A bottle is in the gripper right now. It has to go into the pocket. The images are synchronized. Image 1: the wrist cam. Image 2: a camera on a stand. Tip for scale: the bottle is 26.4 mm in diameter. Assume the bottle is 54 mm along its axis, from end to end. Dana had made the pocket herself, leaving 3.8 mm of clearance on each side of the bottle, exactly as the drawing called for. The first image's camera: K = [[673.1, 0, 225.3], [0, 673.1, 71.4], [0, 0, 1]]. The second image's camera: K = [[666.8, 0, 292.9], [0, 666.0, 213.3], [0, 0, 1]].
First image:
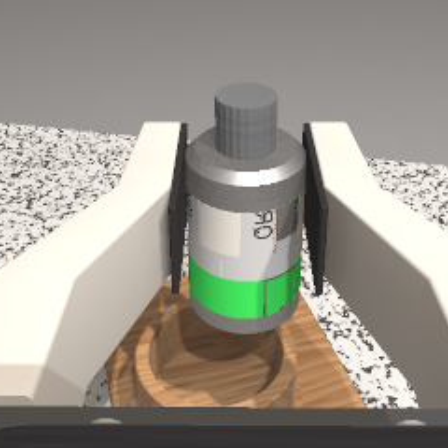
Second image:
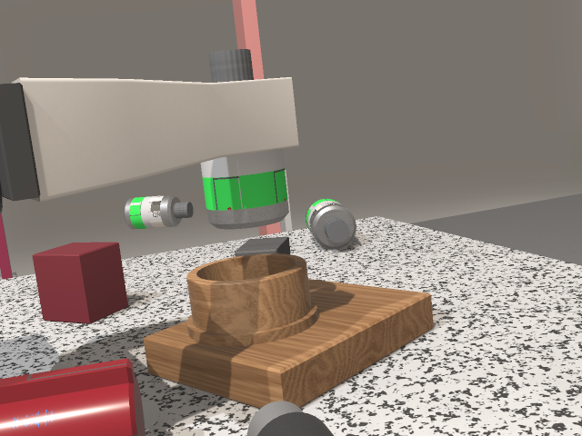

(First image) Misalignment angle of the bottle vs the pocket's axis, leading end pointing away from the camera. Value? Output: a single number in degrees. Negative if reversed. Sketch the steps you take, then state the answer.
If it were straight, the bottle would be seen about 49° from end-on
It's seen about 49° from end-on
Its back end leans 49 - 49 = 0°
Answer: 0
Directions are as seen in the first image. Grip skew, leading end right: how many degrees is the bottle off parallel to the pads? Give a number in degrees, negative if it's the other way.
0
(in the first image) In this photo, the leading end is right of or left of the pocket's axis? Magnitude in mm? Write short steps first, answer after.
Leading end at (244, 299), pocket at (216, 349)
Gap along the axis ≈ 16.2 mm
Pushed straight in, it lands at (243, 350)
Its miss has a component of 27.9 px right
Scale that way ≈ 3.98 px/mm
Offset = 27.9 / 3.98 = 7.0 mm
Answer: 7.0 mm right
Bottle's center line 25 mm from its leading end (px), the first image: (245, 212)
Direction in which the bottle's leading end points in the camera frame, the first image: [0.00, 0.92, 0.39]
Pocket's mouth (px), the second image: (246, 267)
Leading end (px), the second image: (249, 222)
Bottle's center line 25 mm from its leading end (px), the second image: (240, 145)
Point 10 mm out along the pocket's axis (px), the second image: (243, 238)
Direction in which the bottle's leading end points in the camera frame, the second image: [0.11, 0.98, 0.15]
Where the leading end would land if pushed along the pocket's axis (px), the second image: (255, 270)
